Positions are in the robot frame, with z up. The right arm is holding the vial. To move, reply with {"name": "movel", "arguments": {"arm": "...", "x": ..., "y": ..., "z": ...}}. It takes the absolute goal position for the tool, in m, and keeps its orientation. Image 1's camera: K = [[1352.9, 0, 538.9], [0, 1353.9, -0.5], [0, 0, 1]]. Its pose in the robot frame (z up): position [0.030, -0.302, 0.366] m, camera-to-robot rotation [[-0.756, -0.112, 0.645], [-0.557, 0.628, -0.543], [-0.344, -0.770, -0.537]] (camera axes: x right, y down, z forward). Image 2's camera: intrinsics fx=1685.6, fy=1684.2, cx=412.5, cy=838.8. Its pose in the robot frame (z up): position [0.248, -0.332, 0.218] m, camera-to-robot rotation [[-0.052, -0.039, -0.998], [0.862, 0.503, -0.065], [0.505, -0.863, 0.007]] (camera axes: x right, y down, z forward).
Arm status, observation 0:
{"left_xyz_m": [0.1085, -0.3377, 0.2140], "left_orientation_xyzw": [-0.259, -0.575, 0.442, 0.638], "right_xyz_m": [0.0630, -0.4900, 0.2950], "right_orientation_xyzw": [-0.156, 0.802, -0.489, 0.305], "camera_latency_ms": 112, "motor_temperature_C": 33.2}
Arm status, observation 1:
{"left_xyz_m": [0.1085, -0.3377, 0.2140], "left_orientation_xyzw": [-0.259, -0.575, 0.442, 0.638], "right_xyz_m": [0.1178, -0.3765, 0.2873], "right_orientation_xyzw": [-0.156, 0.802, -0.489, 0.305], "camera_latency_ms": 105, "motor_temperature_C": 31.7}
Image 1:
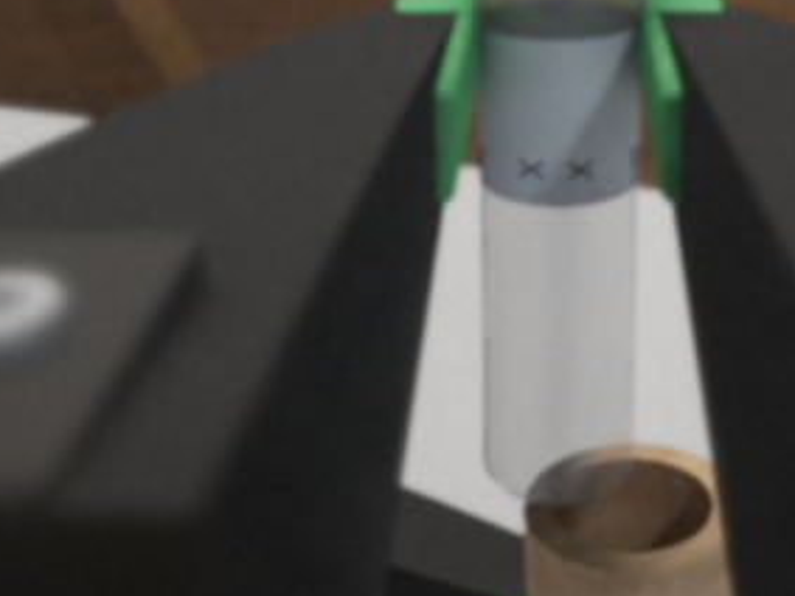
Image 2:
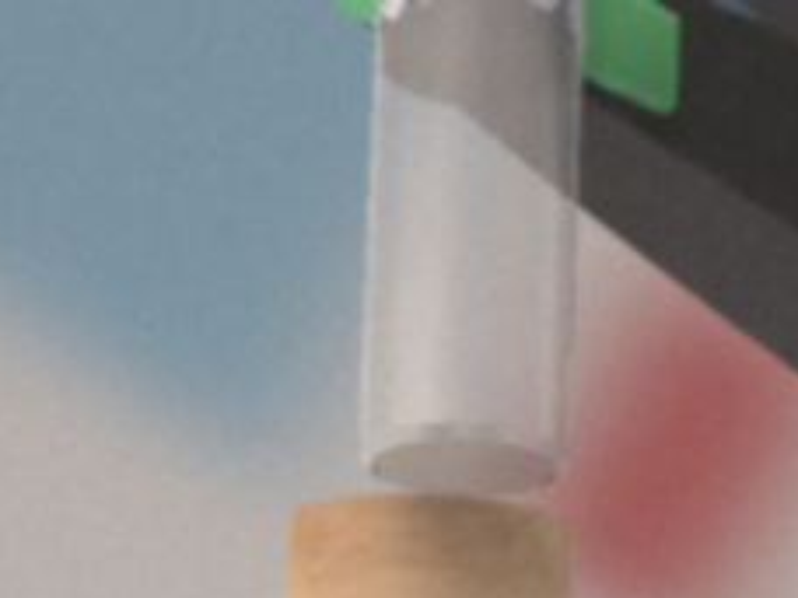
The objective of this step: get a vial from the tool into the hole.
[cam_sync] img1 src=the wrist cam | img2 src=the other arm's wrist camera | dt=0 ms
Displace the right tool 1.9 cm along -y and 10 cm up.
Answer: {"name": "movel", "arguments": {"arm": "right", "x": 0.1178, "y": -0.3955, "z": 0.3873}}
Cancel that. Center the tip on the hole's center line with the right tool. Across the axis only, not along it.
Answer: {"name": "movel", "arguments": {"arm": "right", "x": 0.1098, "y": -0.3789, "z": 0.2860}}
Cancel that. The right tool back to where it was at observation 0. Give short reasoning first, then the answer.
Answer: Now at [0.1178, -0.3765, 0.2873]
Move by [-0.0548, -0.1135, 0.0077]
x: 0.1178 - 0.0548 = 0.0630
y: -0.3765 - 0.1135 = -0.4900
z: 0.2873 + 0.0077 = 0.2950
Answer: {"name": "movel", "arguments": {"arm": "right", "x": 0.0630, "y": -0.4900, "z": 0.2950}}
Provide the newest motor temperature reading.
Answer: 31.7 C
